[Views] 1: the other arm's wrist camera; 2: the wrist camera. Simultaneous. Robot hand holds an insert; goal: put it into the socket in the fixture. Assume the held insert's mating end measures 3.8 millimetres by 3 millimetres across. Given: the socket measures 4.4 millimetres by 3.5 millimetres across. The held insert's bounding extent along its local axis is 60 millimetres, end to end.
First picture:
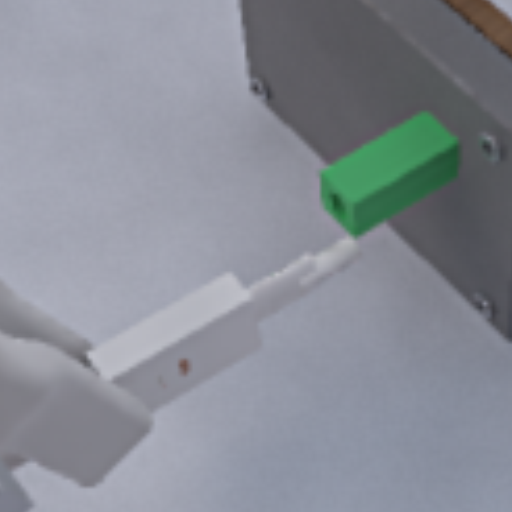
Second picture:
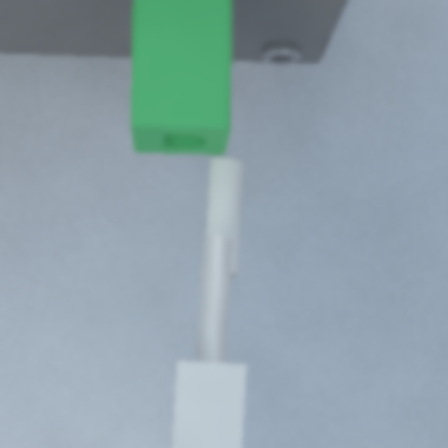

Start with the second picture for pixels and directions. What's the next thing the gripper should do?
Swing the insert's back end 3° right, pivoting on its tip. Roll it 2° clockwise, as seen from its back end. Move the insert 3.7 mm left and 5.6 mm towards the camera. Then push it straight in.
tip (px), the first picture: (354, 247)
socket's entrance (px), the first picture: (337, 205)
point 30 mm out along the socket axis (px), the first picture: (158, 311)
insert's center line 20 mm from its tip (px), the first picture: (235, 316)
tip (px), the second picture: (222, 162)
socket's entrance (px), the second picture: (180, 141)
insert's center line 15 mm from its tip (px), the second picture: (213, 327)
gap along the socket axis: 0.2 mm
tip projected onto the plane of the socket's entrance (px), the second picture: (222, 159)
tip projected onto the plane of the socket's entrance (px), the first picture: (355, 246)
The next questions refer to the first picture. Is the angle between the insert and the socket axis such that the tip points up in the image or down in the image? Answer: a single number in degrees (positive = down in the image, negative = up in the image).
+1
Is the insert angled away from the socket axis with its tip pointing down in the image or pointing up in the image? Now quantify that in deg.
1° down
